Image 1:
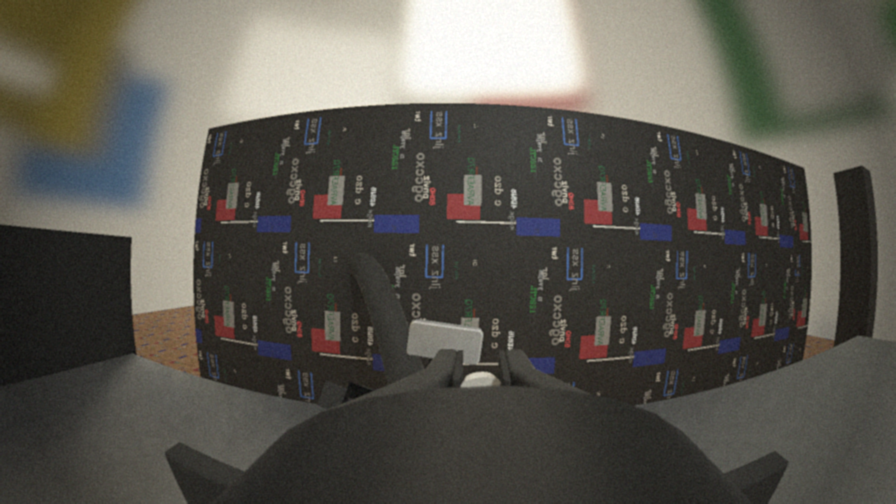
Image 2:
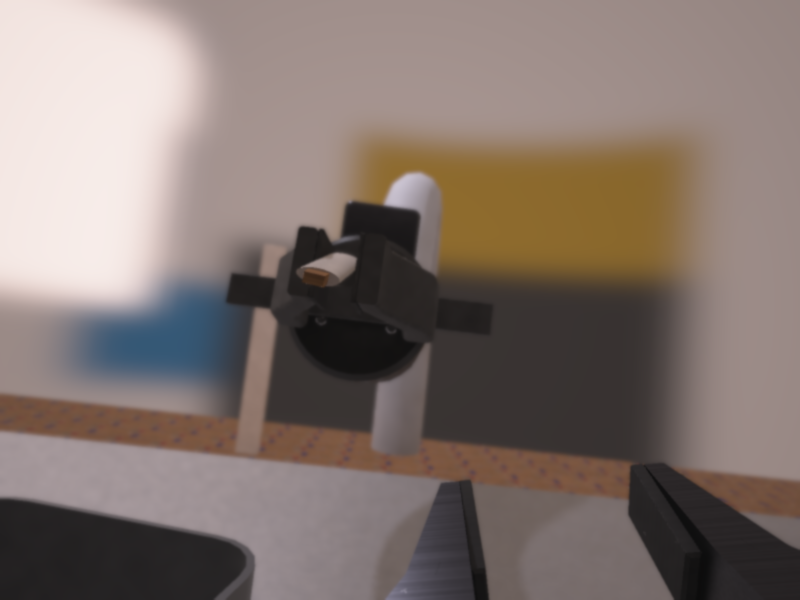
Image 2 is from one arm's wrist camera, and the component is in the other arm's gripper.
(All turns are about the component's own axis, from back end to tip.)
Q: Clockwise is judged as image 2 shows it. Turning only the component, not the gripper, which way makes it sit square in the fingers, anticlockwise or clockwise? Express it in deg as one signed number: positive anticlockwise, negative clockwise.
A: +6.7

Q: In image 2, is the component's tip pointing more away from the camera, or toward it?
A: Toward
